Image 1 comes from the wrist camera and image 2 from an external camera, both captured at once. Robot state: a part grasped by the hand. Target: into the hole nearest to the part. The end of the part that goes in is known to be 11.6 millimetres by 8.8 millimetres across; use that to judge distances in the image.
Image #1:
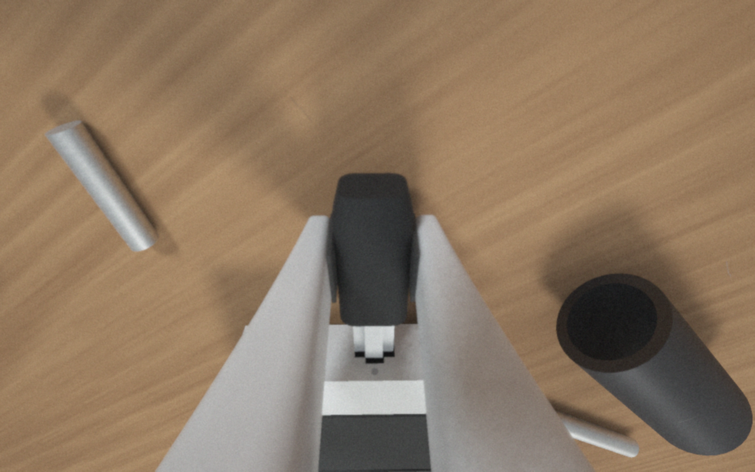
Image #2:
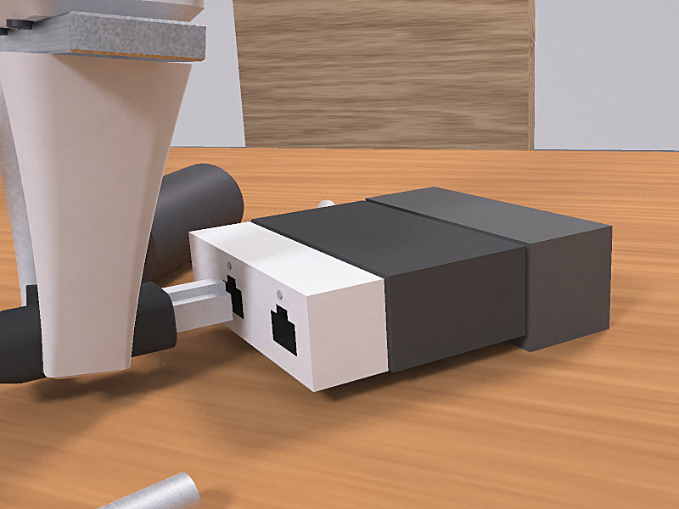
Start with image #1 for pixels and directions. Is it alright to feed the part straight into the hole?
Yes. It's lined up and straight, so slide it straight in.
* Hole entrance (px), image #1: (374, 347)
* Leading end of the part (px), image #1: (373, 342)
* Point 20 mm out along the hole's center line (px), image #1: (374, 302)
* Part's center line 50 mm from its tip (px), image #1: (372, 205)
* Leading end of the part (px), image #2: (223, 300)
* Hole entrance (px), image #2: (233, 299)
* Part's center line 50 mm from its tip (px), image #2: (8, 346)
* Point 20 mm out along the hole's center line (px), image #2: (154, 316)
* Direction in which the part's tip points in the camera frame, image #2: [0.87, -0.18, 0.45]
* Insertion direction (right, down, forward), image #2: [0.87, -0.18, 0.45]
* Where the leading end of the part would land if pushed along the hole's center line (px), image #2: (233, 298)
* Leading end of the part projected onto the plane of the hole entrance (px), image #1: (373, 348)
